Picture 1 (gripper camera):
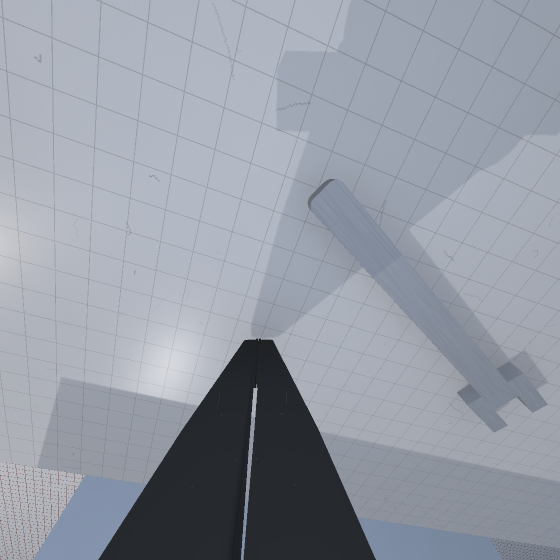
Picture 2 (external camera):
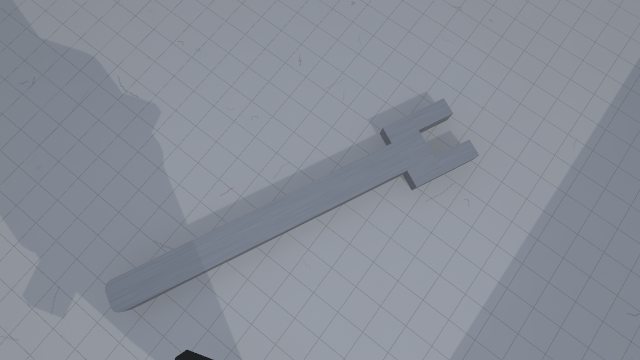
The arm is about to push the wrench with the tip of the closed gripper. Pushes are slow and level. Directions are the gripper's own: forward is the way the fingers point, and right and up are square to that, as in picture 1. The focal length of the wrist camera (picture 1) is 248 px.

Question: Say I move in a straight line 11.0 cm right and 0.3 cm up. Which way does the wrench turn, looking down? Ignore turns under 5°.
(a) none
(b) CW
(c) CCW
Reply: a
